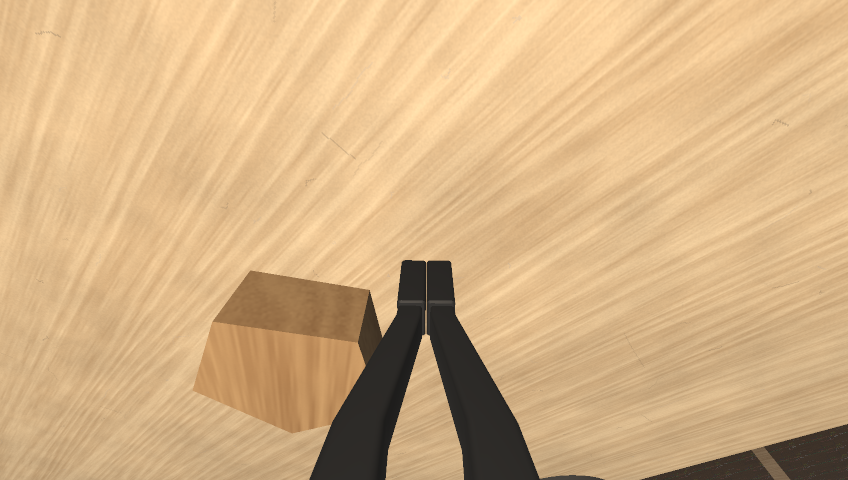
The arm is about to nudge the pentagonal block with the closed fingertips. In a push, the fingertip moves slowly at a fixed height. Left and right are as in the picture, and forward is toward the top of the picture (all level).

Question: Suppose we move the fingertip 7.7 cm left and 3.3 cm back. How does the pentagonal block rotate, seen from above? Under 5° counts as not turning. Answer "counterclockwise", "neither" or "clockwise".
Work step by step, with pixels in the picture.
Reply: The push goes from (426, 276) to (226, 339).
In the picture, it goes mostly left.
The center of mass is at (300, 356). Projected to the push's height, it's at (295, 371).
The push's line passes above the center of mass.
Pushing left, above the center of mass, turns it counterclockwise.
Answer: counterclockwise

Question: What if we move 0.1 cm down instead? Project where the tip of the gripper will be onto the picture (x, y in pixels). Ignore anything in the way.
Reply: (426, 275)

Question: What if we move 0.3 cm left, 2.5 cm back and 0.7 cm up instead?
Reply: (416, 342)

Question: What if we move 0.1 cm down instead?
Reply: (426, 273)

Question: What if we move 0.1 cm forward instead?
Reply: (426, 274)
